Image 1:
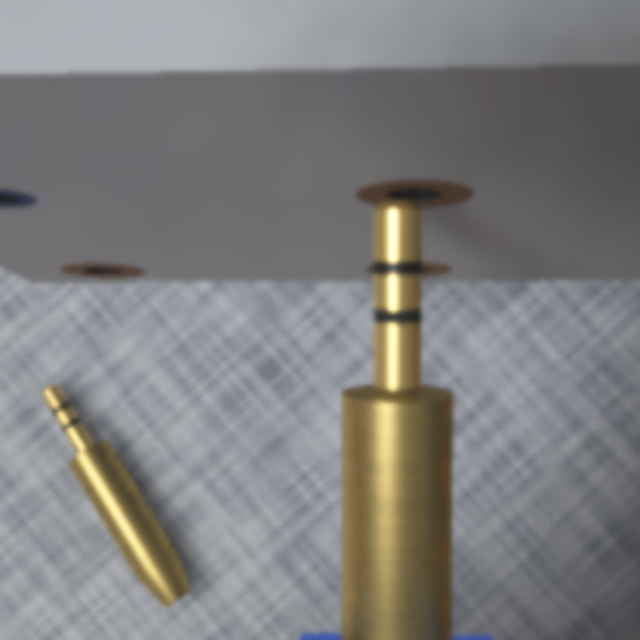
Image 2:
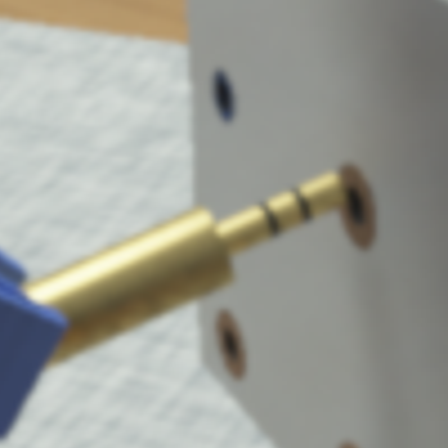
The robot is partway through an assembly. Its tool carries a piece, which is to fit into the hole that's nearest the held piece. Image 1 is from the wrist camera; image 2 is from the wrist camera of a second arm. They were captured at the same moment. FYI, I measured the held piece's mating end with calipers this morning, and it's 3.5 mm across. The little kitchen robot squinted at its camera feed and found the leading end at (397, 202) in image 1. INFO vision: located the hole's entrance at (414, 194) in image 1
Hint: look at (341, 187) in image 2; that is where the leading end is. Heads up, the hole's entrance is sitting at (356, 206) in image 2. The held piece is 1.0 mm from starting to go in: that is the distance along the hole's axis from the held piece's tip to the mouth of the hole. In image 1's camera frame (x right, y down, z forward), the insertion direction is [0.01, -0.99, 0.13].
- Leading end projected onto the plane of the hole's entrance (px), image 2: (350, 185)
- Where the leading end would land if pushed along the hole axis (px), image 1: (397, 188)
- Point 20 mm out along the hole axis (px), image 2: (167, 247)
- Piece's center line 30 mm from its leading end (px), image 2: (65, 314)
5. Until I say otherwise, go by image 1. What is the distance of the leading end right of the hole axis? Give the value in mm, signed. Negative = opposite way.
-1.2
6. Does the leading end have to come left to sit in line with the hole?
No
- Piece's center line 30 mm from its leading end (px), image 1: (396, 601)
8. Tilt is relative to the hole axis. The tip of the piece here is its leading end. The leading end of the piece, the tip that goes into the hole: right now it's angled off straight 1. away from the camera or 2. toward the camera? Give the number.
2
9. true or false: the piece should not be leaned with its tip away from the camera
false
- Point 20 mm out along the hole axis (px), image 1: (415, 466)
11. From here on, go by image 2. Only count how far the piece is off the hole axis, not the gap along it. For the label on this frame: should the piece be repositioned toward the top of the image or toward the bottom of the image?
Bottom
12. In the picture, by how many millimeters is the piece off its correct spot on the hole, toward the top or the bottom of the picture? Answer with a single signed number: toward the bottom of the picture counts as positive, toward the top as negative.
-2.1 mm
